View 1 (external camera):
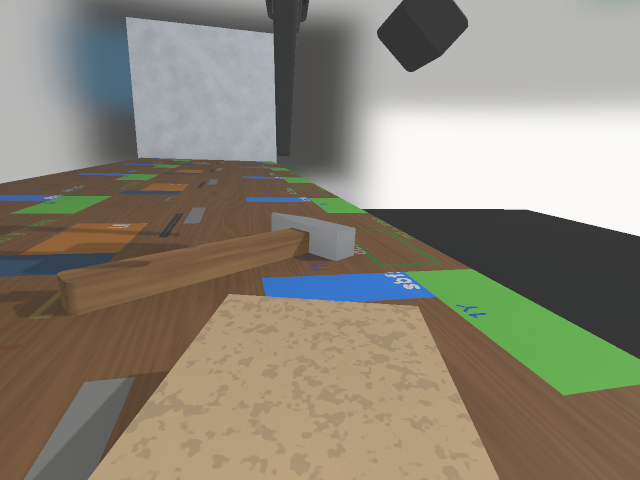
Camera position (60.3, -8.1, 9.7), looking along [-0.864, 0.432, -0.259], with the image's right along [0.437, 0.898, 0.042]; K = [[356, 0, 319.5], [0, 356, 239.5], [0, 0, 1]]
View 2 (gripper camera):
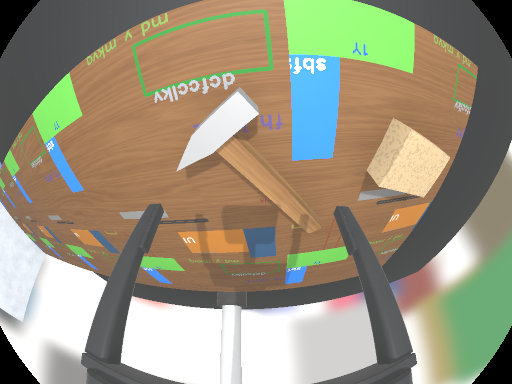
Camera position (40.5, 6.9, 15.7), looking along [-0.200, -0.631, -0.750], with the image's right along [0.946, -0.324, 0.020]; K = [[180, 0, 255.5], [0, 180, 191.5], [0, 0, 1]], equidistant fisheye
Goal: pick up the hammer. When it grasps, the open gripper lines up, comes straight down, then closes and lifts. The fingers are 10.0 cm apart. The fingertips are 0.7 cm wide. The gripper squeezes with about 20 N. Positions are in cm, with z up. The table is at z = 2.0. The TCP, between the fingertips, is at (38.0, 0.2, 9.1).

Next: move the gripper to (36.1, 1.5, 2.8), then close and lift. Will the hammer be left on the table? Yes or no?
No

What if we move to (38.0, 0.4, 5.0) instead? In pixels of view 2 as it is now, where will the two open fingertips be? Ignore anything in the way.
(181, 165) and (316, 167)

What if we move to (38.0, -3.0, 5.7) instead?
(201, 203) and (322, 204)

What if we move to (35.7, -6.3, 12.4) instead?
(187, 298) and (314, 298)

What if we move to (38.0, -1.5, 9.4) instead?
(178, 228) and (335, 229)

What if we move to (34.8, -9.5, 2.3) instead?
(212, 225) and (293, 226)

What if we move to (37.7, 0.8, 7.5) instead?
(162, 184) and (321, 186)

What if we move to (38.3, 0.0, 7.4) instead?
(176, 190) and (329, 192)
